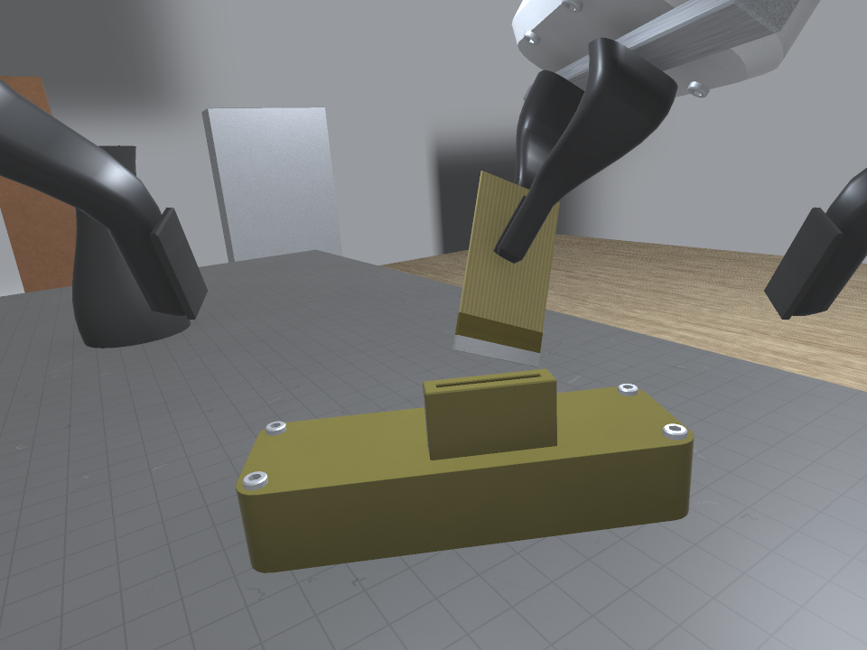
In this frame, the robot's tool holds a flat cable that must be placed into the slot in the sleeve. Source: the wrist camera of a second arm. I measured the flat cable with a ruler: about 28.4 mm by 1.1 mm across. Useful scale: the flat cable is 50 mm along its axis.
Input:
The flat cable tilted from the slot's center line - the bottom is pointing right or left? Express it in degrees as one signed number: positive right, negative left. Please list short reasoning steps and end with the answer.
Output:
Bottom at [497, 358]
30 mm back along its center line: [512, 253]
If it were straight, that would be at [492, 250]
The difference has a component of 20.8 px right
At about 3.73 px/mm, that's 20.8 / 3.73 = 5.6 mm
Its top leans asin(5.6 / 30) = 11° that way, so its bottom points left
Final answer: -11
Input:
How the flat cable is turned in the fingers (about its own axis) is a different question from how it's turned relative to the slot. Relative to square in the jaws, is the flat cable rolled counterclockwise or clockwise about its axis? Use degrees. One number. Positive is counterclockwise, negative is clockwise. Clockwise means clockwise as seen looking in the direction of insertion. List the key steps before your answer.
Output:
Across its bottom, its midline runs from [454, 349] to [536, 367]
Square in the fingers, that would run from [447, 350] to [545, 367]
So it's rolled about 19° counterclockwise
Final answer: 19
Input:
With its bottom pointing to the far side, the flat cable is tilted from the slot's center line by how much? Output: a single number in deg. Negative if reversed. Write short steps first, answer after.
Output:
If it were straight, the flat cable would be seen about 69° from end-on
It's seen about 94° from end-on
Its top leans 94 - 69 = 25° to the far side, so its bottom points to the near side
Final answer: -25
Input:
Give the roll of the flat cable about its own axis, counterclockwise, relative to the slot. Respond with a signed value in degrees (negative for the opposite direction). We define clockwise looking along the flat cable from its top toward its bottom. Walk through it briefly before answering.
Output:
Across its bottom, its midline runs from [454, 349] to [536, 367]
Matched to the slot, that would run from [447, 350] to [546, 367]
So it's rolled about 23° counterclockwise
Final answer: 23
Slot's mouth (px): [488, 380]
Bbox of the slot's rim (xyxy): [435, 373, 540, 387]
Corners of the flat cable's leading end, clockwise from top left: [452, 349], [455, 349], [538, 367], [535, 366]
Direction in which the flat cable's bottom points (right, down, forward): [-0.16, 0.98, -0.13]
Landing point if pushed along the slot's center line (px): [498, 379]
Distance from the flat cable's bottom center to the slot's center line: 2.8 mm
